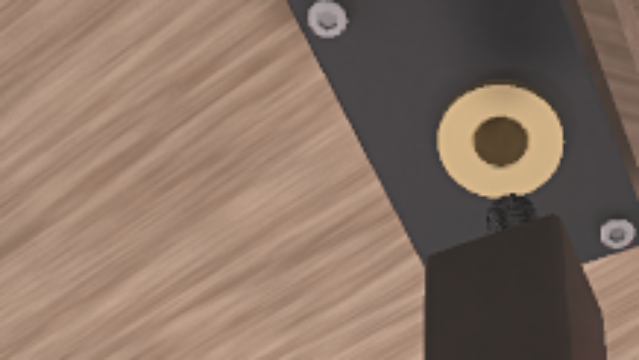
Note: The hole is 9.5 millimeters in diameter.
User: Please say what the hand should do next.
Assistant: Swing the held part's tail end 3° toward the viewer, pivoting on its tip. Move the held part 2.0 mm to the left and 1.3 mm away from the viewer. Then push it straight in.
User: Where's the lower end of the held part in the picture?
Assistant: x=512, y=213
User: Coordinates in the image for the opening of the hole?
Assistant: x=500, y=143
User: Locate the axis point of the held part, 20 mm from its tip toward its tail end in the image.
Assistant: x=515, y=291
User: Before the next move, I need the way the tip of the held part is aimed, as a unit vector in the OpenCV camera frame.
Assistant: [-0.04, -0.65, 0.76]
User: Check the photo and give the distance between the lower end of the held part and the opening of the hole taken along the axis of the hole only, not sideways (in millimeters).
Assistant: 25.9
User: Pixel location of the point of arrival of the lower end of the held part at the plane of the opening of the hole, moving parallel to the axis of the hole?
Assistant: x=512, y=136
